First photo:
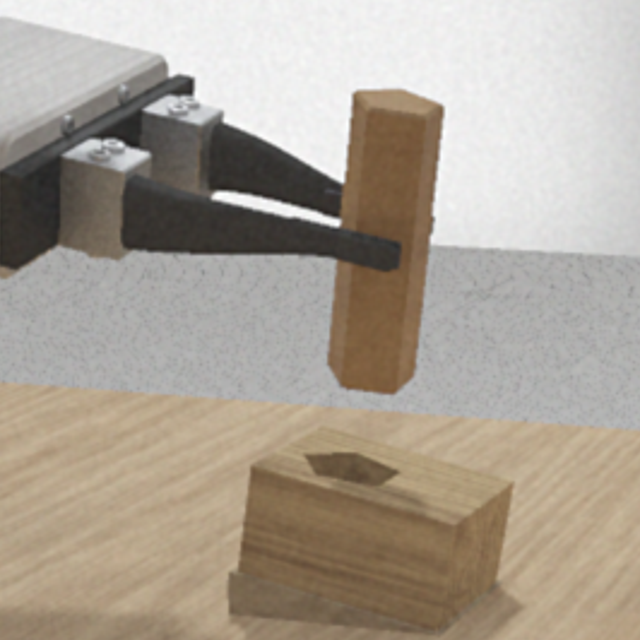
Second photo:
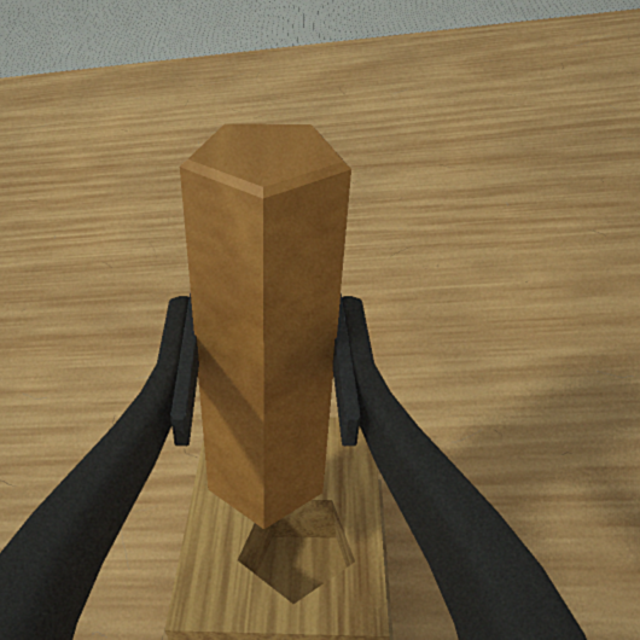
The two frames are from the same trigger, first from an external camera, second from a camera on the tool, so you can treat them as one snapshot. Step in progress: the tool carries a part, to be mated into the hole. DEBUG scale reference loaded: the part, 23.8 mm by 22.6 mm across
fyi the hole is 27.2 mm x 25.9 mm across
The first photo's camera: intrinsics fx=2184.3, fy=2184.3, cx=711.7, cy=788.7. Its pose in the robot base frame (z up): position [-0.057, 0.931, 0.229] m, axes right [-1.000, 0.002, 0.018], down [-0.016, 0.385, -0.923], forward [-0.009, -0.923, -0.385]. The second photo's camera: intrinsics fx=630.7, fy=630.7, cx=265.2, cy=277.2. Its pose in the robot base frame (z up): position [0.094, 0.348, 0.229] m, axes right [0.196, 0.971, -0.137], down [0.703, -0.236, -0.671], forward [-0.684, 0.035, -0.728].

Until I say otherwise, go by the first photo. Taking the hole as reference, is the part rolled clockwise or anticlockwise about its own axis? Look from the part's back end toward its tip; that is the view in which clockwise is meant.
anticlockwise
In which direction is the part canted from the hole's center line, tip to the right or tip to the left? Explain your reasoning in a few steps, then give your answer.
Tip at [369, 378]
50 mm back along its center line: [388, 199]
If it were straight, that would be at [397, 194]
The difference has a component of 7.8 px to the left
At about 3.92 px/mm, that's 7.8 / 3.92 = 2.0 mm
Its back end leans asin(2.0 / 50) = 2° that way, so its tip points to the right
Final answer: right
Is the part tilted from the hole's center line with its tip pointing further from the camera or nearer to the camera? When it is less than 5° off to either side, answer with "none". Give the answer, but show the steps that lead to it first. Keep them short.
If it were straight, the part would be seen about 74° from end-on
It's seen about 67° from end-on
Its back end leans 74 - 67 = 7° nearer to the camera, so its tip points further from the camera
Final answer: further
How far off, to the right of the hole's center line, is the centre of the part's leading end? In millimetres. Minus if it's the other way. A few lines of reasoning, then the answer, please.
Tip at [369, 378], hole at [351, 467]
Gap along the axis ≈ 24.5 mm
Pushed straight in, it lands at [357, 464]
Its miss has a component of 5.5 px to the right
Scale that way ≈ 3.7 px/mm
Offset = 5.5 / 3.7 = 1.5 mm
Final answer: 1.5
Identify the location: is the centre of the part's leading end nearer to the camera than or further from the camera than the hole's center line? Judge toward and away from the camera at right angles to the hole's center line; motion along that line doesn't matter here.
further
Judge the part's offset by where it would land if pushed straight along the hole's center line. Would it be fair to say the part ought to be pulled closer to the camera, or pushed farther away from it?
pulled
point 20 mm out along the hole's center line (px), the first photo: [361, 397]
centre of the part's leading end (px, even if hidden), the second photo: [265, 478]
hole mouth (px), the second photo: [296, 543]
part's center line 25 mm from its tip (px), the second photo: [266, 397]
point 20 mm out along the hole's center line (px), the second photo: [287, 491]
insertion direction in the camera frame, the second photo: [0.12, 0.80, 0.58]
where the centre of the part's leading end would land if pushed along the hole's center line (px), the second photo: [278, 542]
